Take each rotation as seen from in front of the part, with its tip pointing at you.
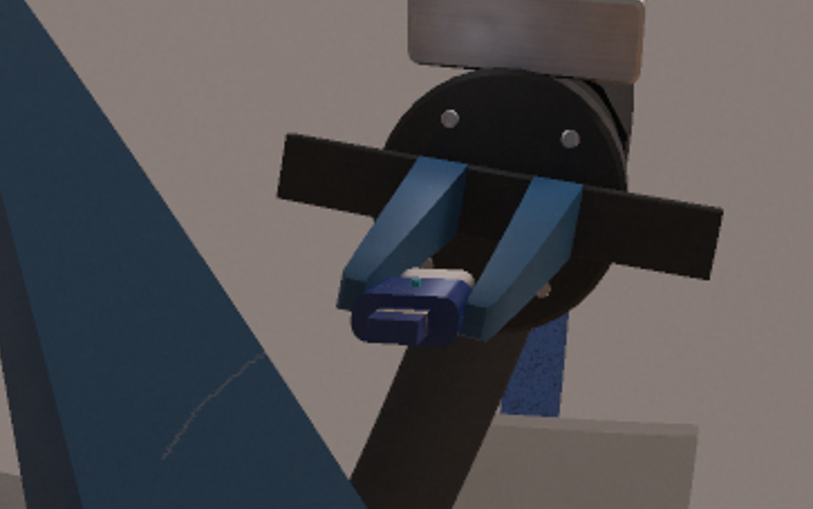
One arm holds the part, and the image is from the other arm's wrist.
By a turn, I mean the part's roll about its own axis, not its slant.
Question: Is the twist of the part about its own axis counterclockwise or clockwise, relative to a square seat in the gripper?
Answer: counterclockwise
